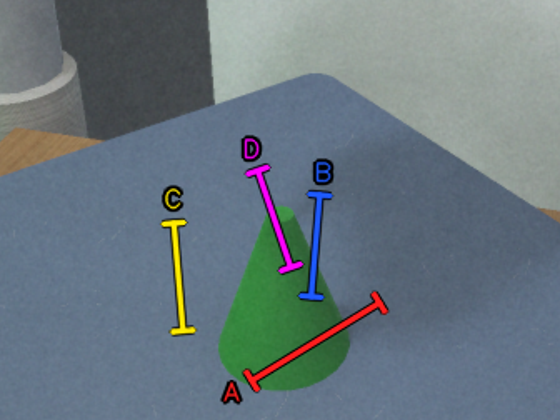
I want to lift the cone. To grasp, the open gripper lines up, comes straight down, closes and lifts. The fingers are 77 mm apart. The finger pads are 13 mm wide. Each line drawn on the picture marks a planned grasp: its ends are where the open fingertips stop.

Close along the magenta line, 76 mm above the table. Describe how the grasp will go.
It's held firmly, and lifts cleanly.
